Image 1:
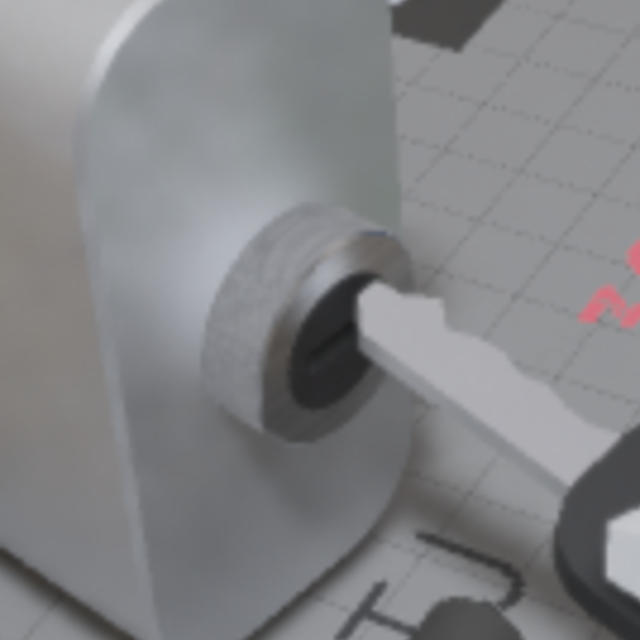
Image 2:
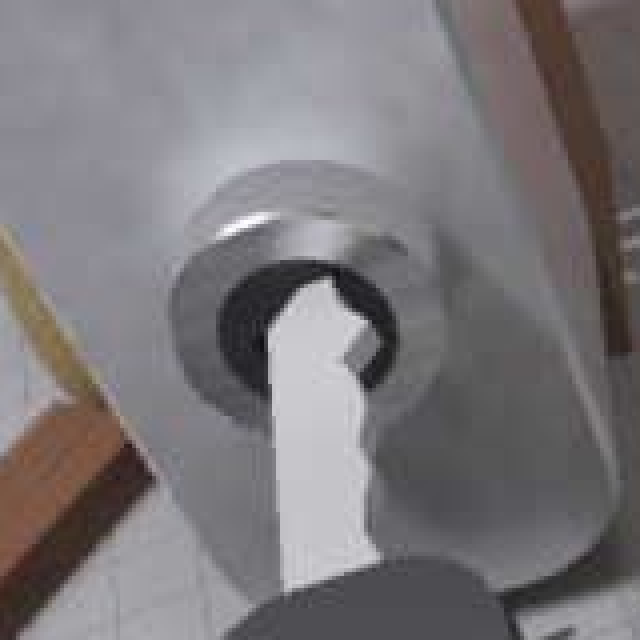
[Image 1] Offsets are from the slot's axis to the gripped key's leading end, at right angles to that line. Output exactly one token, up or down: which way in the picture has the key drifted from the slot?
up
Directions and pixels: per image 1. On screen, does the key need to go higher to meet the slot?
No
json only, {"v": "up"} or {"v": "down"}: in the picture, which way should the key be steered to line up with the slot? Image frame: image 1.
{"v": "down"}
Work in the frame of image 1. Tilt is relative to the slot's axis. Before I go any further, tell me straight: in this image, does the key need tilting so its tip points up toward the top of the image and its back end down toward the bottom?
No
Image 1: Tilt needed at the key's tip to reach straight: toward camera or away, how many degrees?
Away, 11°
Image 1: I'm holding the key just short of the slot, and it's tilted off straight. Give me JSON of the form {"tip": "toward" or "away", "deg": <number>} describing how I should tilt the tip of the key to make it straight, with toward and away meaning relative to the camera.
{"tip": "away", "deg": 11}
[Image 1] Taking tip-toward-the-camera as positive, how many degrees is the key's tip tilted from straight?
11 degrees
